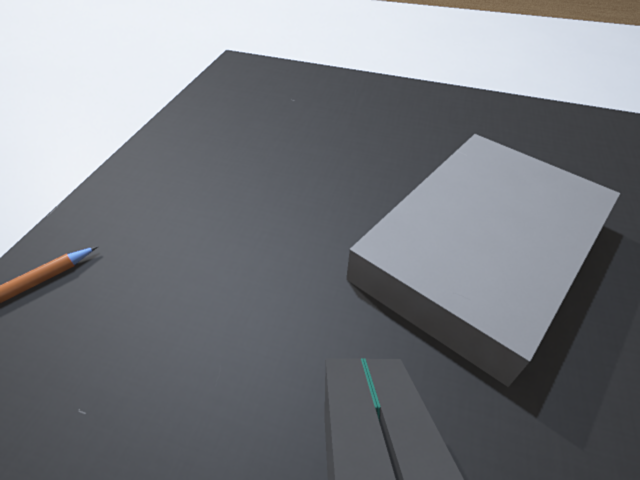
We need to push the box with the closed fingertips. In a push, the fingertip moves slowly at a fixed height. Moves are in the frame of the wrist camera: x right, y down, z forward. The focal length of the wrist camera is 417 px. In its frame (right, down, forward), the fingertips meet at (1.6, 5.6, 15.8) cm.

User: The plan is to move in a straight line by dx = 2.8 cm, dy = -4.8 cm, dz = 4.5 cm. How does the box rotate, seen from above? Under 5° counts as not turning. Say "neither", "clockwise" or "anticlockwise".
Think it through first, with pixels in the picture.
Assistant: The push goes from (362, 388) to (409, 257).
In the picture, it goes mostly up.
The center of mass is at (488, 234).
The push's line passes left of the center of mass.
Pushing up, left of the center of mass, turns it clockwise.
Answer: clockwise

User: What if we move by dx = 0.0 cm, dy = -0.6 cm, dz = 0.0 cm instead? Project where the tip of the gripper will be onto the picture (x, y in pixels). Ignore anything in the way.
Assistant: (362, 372)
